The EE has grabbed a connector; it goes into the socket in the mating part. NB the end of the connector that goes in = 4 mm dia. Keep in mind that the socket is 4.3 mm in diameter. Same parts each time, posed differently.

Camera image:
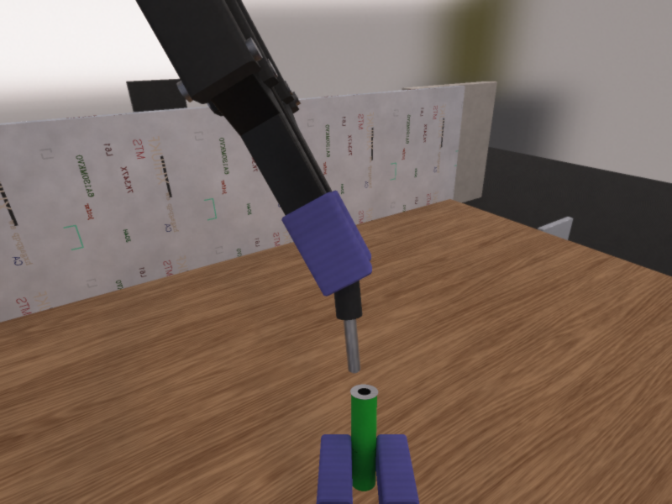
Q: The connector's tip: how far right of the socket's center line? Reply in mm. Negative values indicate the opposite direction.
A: -3.1

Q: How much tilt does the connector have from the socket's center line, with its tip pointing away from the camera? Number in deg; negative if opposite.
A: -1
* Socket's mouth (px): [364, 391]
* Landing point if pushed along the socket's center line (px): [354, 394]
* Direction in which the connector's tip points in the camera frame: [0.09, 0.98, 0.17]

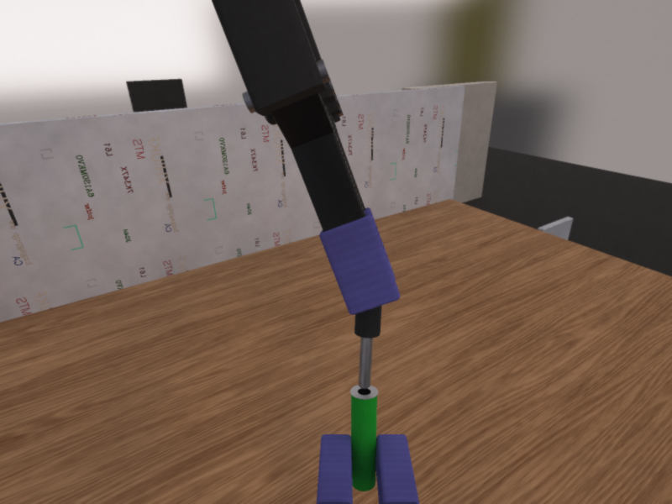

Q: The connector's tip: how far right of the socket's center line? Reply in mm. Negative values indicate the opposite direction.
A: 0.0

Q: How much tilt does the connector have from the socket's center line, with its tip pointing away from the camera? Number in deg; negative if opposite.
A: 0
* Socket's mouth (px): [364, 391]
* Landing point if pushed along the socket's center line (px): [364, 391]
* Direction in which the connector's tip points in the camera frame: [-0.04, 0.98, 0.19]

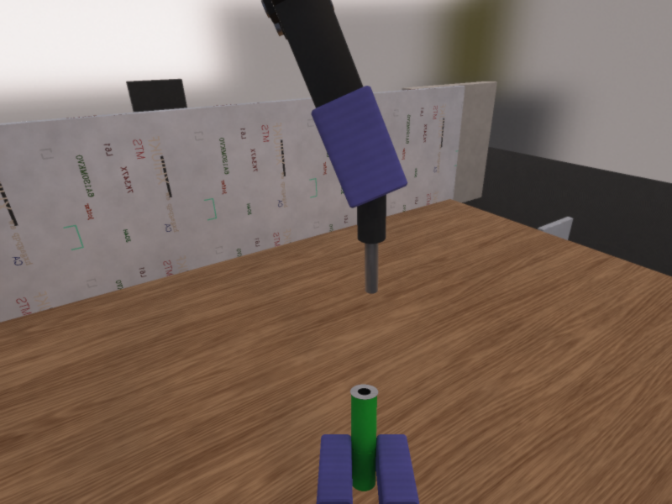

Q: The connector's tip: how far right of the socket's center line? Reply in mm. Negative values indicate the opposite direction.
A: 1.9

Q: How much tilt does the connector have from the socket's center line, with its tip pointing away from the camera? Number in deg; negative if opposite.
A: 16
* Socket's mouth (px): [364, 391]
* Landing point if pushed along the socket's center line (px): [370, 391]
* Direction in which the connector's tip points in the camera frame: [0.03, 0.89, 0.46]
